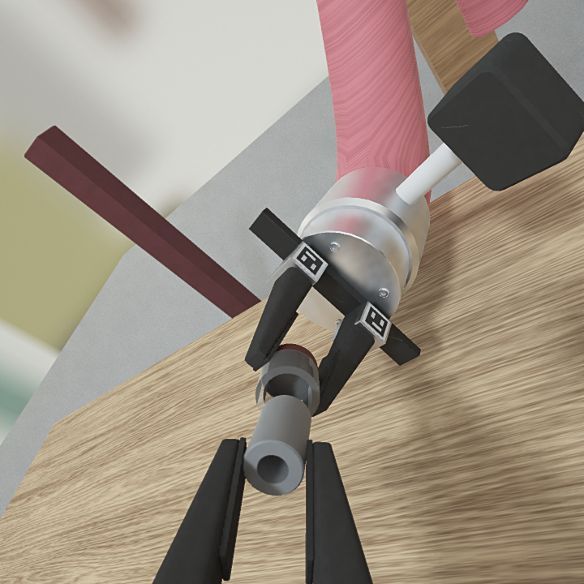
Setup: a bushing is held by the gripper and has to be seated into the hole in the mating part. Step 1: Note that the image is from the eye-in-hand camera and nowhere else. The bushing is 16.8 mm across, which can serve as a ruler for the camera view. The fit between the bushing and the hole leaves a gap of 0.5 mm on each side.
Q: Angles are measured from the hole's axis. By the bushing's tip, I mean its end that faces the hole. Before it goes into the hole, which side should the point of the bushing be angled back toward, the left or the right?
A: It should be angled back toward the left.

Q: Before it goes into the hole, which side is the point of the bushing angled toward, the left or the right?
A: It's angled toward the right.

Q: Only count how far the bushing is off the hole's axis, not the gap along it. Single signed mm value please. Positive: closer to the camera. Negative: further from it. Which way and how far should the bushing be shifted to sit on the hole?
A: 2.0

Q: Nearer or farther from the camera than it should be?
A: farther
